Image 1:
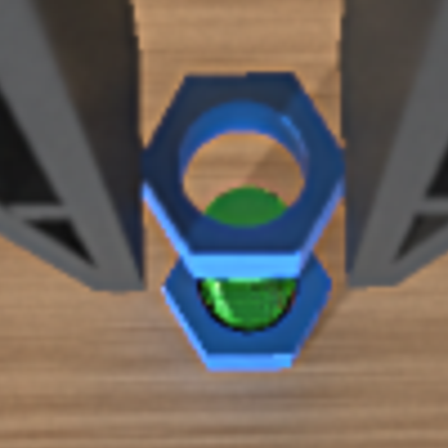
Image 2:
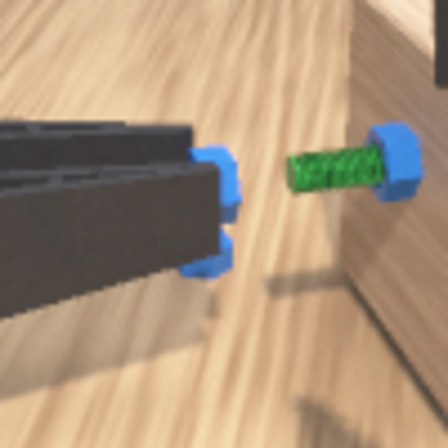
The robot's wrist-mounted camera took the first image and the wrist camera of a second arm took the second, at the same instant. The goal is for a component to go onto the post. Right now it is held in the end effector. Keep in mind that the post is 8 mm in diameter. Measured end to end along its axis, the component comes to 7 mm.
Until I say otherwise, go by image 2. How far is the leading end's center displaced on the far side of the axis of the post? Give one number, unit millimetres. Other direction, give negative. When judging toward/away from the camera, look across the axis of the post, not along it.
-0.2
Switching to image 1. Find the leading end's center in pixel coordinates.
(243, 190)
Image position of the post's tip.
(247, 233)
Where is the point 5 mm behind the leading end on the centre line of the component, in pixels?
(243, 171)
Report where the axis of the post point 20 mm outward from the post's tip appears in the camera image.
(247, 159)
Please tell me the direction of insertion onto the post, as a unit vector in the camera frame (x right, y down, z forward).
[-0.07, 0.08, 0.99]
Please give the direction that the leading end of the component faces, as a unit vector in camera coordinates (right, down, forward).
[-0.07, 0.08, 0.99]
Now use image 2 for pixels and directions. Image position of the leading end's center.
(230, 183)
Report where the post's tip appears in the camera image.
(290, 175)
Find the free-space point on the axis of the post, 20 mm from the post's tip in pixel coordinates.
(187, 188)
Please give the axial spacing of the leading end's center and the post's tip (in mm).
11.7
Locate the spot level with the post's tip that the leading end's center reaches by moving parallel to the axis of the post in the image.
(290, 176)
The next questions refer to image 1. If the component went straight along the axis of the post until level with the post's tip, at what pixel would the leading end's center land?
(244, 231)
